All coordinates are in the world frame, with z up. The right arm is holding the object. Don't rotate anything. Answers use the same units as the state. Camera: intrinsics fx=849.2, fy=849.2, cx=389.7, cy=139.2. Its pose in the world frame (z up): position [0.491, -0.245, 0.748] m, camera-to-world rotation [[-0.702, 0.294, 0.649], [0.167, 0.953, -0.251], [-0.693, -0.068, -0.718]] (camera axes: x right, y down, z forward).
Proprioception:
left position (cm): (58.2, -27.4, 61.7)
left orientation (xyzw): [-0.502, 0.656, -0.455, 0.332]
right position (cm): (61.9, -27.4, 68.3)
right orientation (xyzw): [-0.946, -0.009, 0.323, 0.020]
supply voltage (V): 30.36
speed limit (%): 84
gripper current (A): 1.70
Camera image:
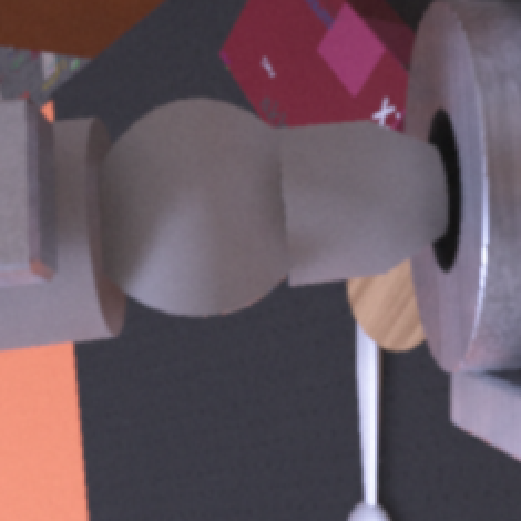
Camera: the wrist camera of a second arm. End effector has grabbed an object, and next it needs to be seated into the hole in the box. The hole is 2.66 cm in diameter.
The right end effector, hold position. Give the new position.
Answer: (61.9, -27.4, 68.3)
